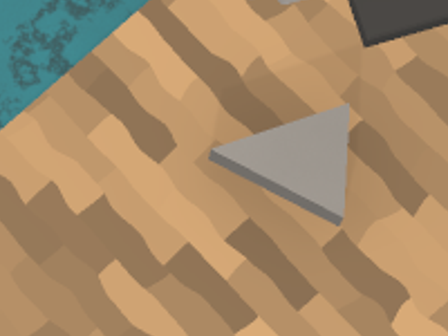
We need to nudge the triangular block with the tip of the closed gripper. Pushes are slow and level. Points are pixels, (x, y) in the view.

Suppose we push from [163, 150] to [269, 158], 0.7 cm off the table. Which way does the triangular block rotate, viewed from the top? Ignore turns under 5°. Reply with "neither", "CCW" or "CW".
neither

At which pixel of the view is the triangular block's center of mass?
[299, 161]
